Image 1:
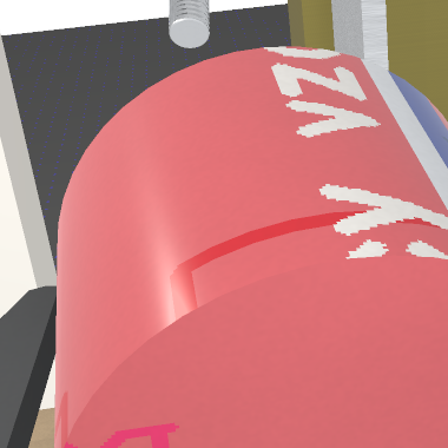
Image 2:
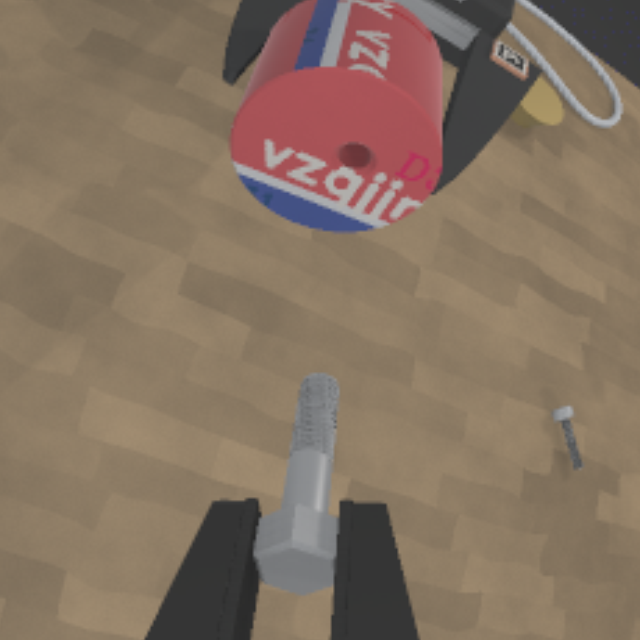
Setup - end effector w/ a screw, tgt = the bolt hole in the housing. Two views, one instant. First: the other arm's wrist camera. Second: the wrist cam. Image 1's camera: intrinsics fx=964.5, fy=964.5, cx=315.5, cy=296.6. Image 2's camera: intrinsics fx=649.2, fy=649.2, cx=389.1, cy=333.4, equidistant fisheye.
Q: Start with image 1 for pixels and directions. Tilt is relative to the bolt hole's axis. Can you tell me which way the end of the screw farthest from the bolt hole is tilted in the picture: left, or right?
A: Right

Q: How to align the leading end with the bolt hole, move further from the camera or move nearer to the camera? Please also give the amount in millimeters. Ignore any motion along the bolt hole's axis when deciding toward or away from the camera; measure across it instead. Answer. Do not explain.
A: nearer, 0.2 mm

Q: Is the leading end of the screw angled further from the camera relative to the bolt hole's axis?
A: yes

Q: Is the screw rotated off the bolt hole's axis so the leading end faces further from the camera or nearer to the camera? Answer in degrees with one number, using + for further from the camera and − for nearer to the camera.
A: 19.7
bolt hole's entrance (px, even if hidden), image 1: [238, 231]
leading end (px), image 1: [189, 34]
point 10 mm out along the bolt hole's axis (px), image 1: [228, 194]
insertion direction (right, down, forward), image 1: [0.20, 0.60, -0.77]
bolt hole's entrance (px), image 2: [353, 160]
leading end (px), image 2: [320, 387]
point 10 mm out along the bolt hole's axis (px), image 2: [350, 184]
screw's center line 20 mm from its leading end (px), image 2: [311, 456]
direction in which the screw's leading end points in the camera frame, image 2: [-0.01, -0.55, 0.84]
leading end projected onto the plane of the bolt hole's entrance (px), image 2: [353, 160]
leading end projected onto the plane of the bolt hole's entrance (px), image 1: [239, 232]

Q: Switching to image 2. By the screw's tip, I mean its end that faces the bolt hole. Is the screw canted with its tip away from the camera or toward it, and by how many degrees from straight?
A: Tip away from the camera, 21.9°

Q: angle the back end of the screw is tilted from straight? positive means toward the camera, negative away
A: +21.9°
